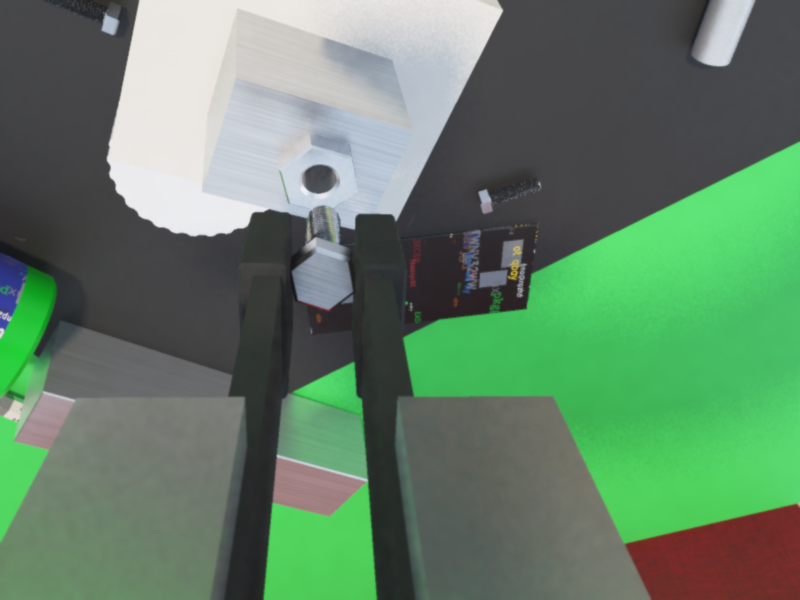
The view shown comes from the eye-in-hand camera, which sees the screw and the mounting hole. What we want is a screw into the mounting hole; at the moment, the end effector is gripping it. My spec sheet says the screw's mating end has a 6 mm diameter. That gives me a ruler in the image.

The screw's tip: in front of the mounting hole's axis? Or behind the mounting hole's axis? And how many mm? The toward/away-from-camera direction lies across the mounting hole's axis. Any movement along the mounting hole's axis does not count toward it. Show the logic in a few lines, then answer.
Leading end at (323,220), mounting hole at (319,181)
Gap along the axis ≈ 11.9 mm
Pushed straight in, it lands at (318,181)
Its miss has a component of 0.3 px toward the viewer
Scale that way ≈ 4.46 px/mm
Offset = 0.3 / 4.46 = 0.1 mm
Answer: In front, 0.1 mm
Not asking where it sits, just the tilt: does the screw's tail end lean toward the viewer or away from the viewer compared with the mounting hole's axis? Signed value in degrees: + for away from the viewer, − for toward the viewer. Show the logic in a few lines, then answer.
If it were straight, the screw would be seen about 38° from end-on
It's seen about 20° from end-on
Its tail end leans 38 - 20 = 18° toward the viewer, so its leading end points away from the viewer
Answer: -18
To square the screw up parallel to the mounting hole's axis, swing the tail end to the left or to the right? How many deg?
Right, 3°
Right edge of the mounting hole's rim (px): (336,179)
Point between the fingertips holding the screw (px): (323,273)
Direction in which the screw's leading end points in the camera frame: [-0.08, -0.44, 0.89]
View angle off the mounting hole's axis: 35°
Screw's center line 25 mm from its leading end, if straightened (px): (335,321)
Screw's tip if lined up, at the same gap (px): (324,220)
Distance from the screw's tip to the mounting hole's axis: 0.2 mm
